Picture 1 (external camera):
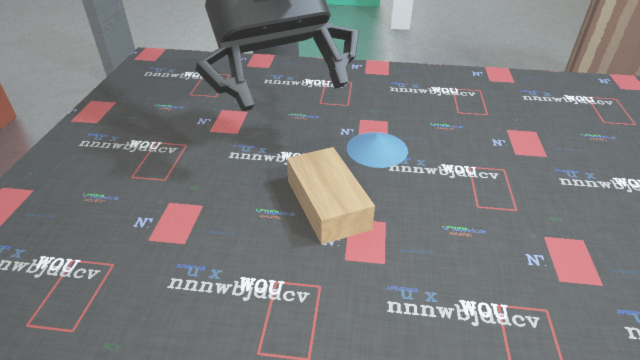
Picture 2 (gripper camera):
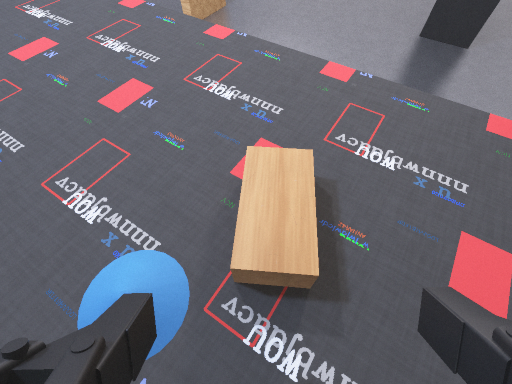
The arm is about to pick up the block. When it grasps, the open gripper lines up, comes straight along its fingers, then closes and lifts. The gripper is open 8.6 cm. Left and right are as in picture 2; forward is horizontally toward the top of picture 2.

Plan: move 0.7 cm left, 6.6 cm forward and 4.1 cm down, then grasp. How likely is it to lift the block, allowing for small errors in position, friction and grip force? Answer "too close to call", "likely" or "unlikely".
too close to call
